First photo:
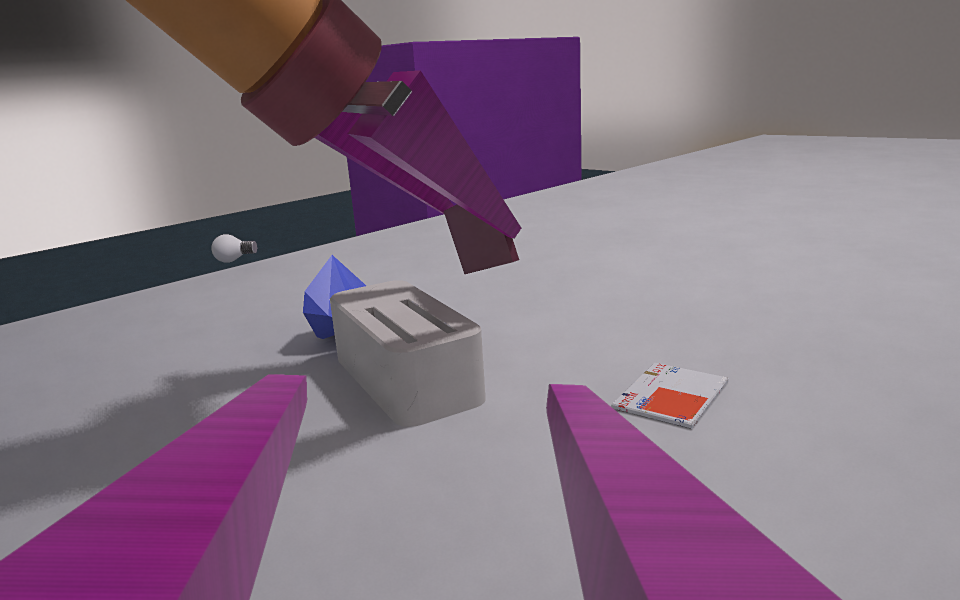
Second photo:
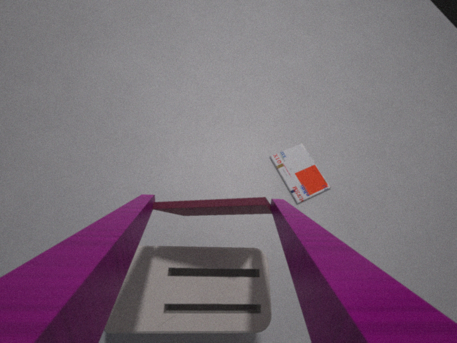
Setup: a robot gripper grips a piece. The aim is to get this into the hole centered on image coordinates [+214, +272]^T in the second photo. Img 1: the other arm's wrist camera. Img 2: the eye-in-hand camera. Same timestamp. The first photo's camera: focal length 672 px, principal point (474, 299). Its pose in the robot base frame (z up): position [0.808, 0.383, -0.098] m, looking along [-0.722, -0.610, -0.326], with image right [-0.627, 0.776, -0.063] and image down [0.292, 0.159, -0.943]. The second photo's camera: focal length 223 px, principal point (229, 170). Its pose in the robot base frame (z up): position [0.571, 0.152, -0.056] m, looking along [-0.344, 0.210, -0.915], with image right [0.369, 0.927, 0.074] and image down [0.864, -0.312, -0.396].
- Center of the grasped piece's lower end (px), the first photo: (490, 267)
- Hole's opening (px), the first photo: (426, 314)
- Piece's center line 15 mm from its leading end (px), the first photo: (481, 240)
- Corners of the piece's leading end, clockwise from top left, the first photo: (464, 274), (470, 272), (519, 260), (513, 262)
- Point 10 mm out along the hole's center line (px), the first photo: (424, 296)
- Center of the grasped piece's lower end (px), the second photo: (226, 212)
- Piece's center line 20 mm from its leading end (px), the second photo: (216, 208)
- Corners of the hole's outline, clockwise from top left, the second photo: (168, 268), (259, 269), (259, 277), (167, 276)
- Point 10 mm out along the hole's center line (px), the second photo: (214, 273)
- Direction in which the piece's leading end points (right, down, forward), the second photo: [0.27, 0.28, 0.92]
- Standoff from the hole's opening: 19.5 mm
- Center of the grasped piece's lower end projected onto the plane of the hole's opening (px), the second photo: (224, 218)
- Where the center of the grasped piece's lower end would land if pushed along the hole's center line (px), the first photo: (492, 302)

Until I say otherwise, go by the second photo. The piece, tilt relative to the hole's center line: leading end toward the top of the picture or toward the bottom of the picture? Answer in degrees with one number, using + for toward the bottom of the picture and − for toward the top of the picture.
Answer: -6

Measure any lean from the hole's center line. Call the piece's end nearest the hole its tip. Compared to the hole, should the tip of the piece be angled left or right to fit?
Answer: Left.

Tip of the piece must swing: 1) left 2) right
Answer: 1

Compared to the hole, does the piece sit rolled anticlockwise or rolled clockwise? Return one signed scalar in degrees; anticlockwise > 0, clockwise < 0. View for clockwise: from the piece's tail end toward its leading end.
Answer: 0

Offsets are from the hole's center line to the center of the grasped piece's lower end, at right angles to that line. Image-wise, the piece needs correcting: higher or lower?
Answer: Lower

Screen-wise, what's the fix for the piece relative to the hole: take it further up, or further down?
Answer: Take it further down on the screen.
